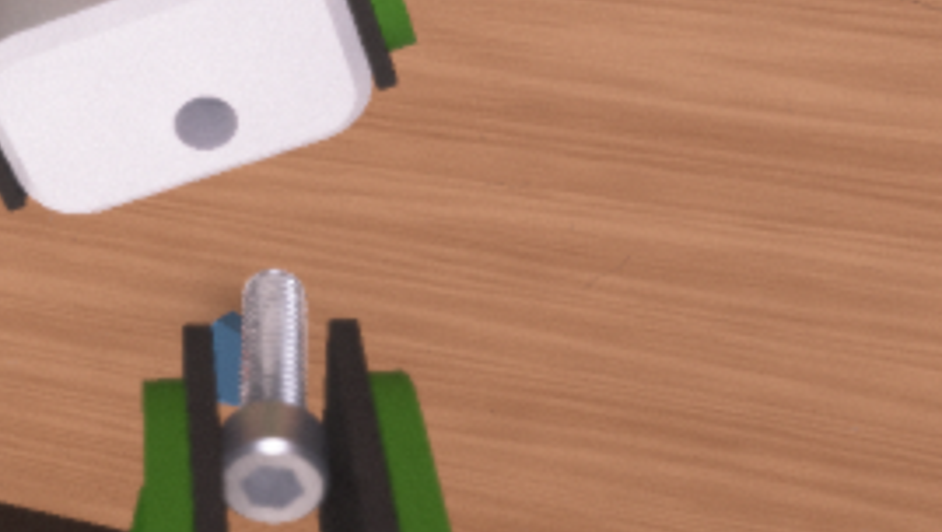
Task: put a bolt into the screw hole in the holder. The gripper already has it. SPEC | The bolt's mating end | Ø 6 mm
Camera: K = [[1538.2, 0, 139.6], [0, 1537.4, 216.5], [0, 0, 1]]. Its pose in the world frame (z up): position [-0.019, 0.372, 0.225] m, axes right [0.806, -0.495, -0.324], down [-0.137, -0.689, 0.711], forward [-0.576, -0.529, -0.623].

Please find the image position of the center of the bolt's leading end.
(274, 292)
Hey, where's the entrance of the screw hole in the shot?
(205, 123)
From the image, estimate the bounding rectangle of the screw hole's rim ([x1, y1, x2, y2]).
[173, 96, 238, 150]
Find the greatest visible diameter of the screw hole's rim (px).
65 px
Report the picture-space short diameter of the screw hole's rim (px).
54 px
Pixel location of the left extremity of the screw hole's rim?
(173, 127)
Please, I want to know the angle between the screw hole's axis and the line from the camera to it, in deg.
34 deg
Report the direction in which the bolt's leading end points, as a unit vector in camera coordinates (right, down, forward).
[0.08, -0.58, 0.81]
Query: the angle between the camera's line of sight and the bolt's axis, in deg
38 deg
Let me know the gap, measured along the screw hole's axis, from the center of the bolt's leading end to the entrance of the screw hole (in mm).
33 mm
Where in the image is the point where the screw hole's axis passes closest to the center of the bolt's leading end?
(223, 315)
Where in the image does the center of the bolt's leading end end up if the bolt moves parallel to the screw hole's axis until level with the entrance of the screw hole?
(248, 102)
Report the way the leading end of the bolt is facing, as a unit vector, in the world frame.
[-0.32, -0.07, -0.94]
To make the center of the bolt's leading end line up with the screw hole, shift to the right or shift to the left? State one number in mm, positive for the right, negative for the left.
-5
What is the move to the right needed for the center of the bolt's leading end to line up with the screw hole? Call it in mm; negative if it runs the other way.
-5
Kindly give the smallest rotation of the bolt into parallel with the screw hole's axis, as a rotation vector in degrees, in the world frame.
[4, 4, -2]
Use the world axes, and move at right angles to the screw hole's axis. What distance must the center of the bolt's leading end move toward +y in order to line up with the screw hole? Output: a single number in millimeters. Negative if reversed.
0
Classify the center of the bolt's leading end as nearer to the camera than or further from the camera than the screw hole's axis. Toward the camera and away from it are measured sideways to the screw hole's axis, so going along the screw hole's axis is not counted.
Nearer
